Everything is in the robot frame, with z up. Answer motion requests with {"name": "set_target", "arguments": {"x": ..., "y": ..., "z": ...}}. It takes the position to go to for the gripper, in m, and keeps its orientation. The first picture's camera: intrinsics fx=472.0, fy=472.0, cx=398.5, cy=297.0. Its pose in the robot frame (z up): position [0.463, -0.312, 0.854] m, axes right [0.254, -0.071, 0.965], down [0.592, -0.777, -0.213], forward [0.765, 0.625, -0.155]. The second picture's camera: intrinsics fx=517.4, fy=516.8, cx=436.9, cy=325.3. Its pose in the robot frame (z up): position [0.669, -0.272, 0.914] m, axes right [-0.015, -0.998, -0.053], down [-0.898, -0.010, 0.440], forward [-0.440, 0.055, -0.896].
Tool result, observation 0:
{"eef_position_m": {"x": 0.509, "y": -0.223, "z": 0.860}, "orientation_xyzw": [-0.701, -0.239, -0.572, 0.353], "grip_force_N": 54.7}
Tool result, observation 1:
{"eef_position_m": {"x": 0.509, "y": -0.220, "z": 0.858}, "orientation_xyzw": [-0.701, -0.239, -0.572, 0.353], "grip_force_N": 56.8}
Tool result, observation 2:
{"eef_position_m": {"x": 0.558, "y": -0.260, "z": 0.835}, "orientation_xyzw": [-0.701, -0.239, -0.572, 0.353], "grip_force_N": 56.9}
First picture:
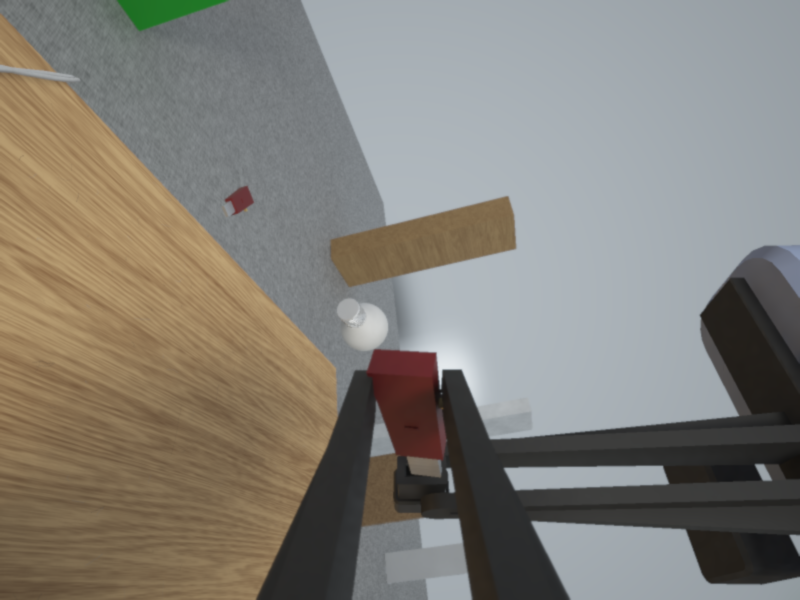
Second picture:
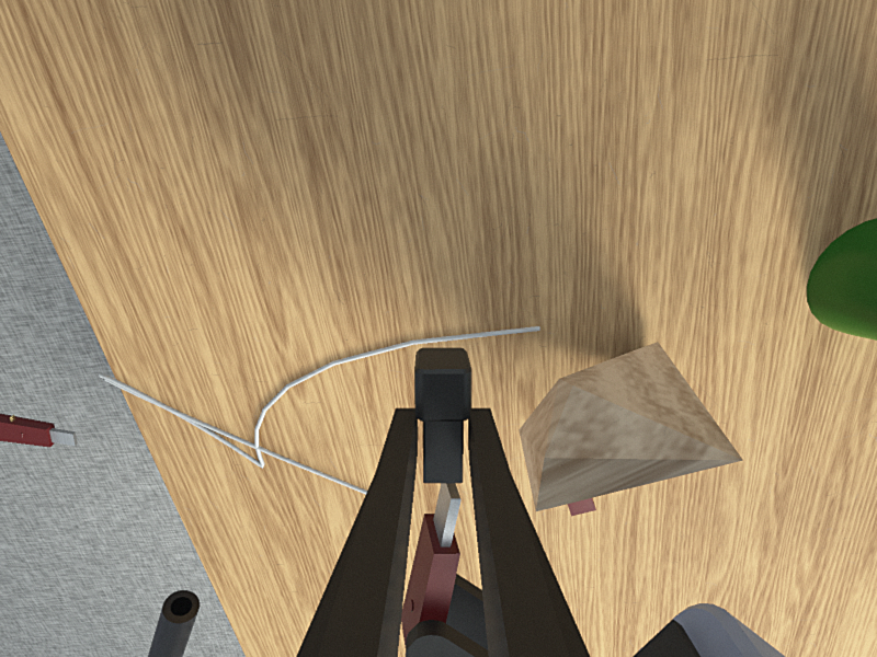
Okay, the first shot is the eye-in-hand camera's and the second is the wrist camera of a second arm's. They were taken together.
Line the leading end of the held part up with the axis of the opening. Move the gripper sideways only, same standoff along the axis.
{"name": "set_target", "arguments": {"x": 0.558, "y": -0.258, "z": 0.834}}

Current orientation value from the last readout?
[-0.701, -0.239, -0.572, 0.353]

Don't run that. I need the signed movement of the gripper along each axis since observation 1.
{"x": 0.049, "y": -0.040, "z": -0.023}
